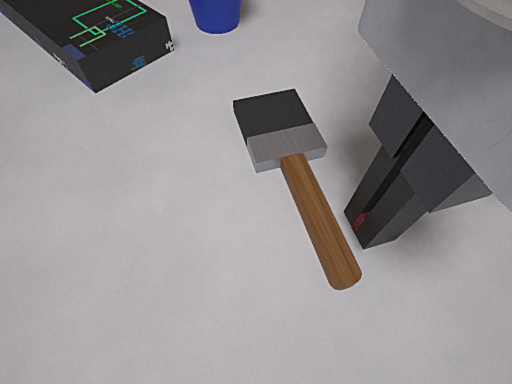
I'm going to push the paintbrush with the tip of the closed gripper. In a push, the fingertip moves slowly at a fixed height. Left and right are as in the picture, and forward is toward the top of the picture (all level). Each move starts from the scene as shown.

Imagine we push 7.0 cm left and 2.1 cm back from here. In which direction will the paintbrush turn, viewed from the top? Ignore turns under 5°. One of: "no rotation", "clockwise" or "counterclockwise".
clockwise

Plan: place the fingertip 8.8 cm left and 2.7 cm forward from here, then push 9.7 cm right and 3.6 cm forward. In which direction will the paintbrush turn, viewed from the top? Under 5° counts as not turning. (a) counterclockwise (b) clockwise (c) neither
a

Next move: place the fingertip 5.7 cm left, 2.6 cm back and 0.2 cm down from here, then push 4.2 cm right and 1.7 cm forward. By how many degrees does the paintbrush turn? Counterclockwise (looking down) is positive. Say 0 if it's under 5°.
18
